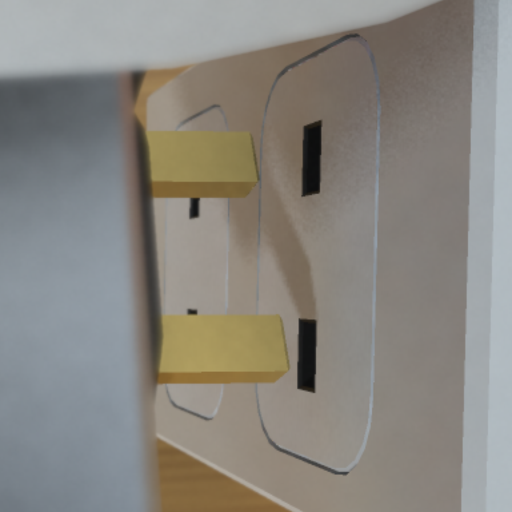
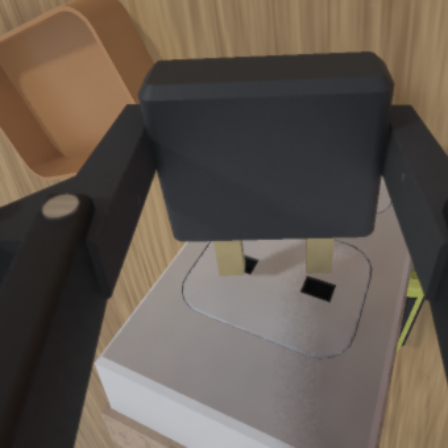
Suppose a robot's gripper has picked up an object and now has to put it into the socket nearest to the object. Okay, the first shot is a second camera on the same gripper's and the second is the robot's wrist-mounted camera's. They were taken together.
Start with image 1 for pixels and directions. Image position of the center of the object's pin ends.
x=266, y=254

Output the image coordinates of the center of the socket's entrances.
x=309, y=257

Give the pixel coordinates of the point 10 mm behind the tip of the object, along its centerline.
x=176, y=254

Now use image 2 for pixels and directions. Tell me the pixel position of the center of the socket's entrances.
x=278, y=275

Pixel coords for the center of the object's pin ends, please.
x=275, y=269

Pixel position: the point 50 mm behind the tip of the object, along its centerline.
x=266, y=103

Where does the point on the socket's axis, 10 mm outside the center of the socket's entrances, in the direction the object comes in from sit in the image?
x=279, y=249

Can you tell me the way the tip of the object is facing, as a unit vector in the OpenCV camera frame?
[0.05, 0.81, 0.58]

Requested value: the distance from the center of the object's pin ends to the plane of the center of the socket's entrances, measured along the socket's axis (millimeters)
5.8 mm

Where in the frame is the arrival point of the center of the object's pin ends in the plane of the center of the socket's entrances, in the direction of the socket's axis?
x=275, y=284

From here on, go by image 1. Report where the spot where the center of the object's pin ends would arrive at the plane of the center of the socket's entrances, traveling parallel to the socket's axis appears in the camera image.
x=319, y=255

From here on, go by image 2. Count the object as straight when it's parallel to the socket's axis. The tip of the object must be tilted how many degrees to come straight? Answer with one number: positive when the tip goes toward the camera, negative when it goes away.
+3°

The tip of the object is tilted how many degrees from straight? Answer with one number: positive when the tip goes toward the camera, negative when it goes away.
-3°

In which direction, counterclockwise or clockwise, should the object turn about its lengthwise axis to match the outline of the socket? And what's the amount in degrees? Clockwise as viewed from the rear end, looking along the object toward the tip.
clockwise, 22°

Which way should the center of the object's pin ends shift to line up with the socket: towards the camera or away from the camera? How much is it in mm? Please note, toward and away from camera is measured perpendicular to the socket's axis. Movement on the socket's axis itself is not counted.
away, 2.9 mm

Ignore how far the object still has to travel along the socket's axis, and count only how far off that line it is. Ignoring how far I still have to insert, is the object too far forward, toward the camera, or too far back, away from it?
It's too far forward.

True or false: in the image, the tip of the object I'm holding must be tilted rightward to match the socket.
False

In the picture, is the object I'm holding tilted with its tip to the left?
No

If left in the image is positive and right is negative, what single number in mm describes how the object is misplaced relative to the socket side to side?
+0.9 mm
